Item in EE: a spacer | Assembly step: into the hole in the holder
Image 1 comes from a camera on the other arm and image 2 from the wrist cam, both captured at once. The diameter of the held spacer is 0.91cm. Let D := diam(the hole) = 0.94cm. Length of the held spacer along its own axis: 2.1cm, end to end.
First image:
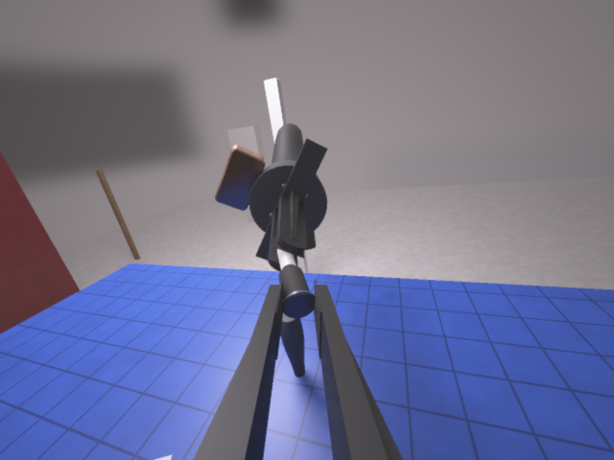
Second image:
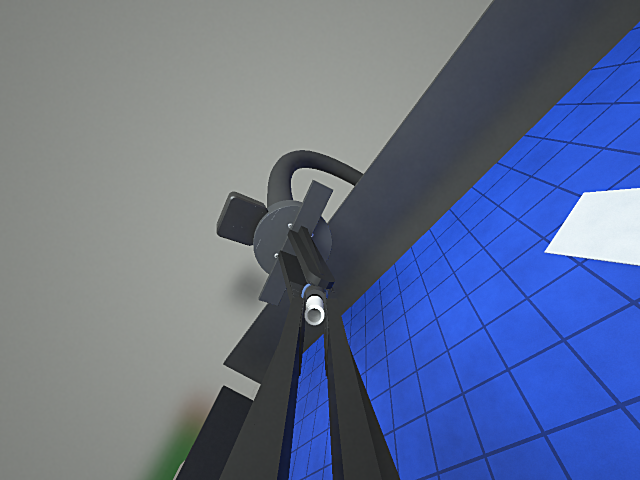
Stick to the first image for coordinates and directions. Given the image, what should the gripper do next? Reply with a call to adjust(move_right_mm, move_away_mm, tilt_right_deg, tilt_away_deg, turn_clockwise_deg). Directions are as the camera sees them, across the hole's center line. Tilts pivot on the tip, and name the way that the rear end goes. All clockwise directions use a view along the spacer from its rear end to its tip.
adjust(0.0, -0.1, -1, 0, 0)
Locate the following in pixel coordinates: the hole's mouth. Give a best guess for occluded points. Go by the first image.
[290, 275]
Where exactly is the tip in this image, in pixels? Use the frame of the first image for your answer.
[289, 270]
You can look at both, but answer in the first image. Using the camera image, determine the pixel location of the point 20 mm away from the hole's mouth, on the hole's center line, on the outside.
[285, 255]
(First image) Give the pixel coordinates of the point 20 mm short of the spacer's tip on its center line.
[284, 251]
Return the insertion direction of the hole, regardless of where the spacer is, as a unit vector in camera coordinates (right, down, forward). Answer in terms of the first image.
[0.24, 0.47, -0.85]
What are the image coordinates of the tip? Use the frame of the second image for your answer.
[314, 304]
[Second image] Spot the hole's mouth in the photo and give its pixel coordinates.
[314, 302]
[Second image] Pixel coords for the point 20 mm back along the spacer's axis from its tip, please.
[314, 314]
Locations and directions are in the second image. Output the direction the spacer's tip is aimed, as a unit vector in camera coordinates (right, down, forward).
[-0.01, 0.03, 1.00]
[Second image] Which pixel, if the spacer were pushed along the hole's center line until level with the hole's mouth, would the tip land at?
[314, 302]
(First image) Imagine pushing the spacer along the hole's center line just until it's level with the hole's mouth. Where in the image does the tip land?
[290, 275]
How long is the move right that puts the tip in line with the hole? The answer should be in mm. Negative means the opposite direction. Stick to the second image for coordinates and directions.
0
